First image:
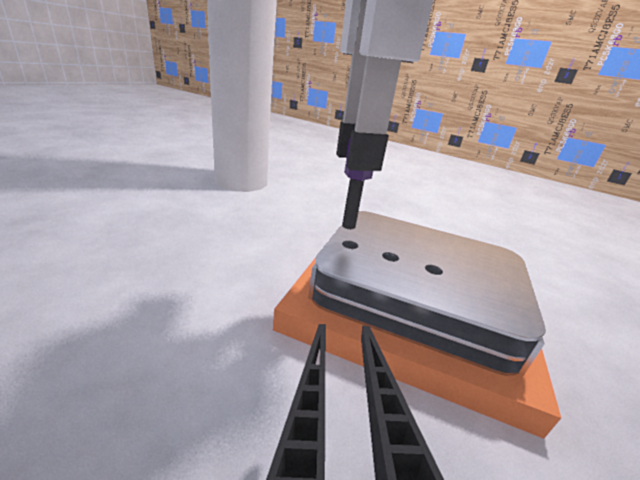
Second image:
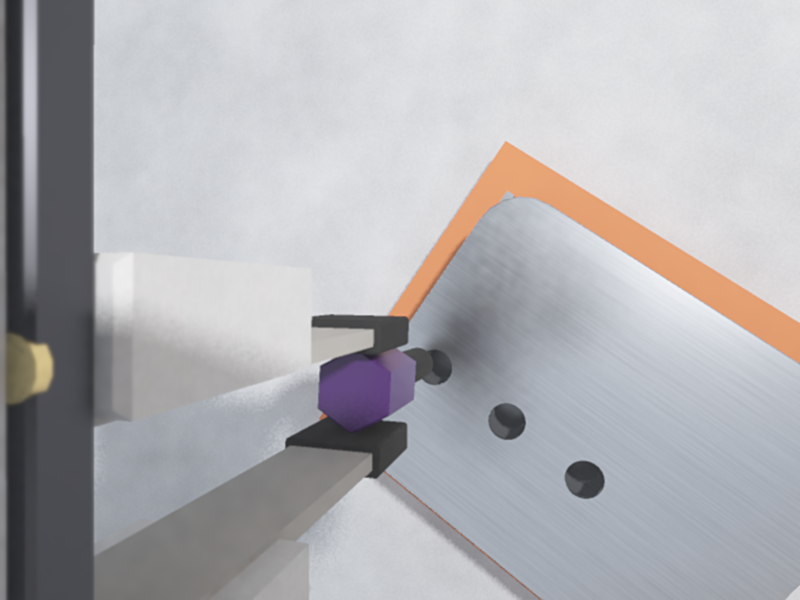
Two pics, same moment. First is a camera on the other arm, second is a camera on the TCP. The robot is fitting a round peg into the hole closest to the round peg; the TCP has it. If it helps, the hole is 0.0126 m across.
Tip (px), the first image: (348, 226)
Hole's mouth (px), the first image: (350, 244)
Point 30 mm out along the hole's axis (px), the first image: (357, 207)
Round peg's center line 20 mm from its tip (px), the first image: (353, 201)
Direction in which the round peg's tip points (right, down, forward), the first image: [-0.12, 0.87, 0.48]
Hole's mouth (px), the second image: (434, 367)
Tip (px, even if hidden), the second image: (418, 363)
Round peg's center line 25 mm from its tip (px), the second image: (397, 371)
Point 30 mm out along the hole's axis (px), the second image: (412, 380)
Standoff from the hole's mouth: 13.4 mm
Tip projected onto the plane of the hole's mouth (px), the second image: (427, 358)
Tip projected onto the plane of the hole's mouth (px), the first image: (345, 242)
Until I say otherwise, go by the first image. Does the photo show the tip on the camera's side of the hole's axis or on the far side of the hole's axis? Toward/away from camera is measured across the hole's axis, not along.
Far side
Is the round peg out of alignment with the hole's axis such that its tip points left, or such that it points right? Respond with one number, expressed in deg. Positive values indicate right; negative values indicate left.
0.0
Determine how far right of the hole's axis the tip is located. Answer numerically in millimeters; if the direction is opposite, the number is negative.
-3.5
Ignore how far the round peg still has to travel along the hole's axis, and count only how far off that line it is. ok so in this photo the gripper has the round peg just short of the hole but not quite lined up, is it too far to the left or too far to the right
too far to the left
